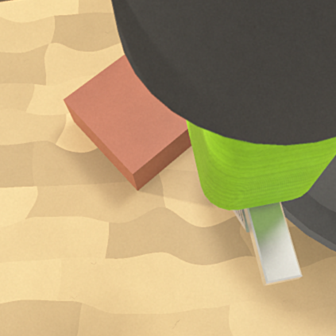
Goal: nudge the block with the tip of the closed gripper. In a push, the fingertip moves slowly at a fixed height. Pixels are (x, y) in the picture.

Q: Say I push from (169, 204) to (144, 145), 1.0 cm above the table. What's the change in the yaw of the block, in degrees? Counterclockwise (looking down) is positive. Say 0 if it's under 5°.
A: 0
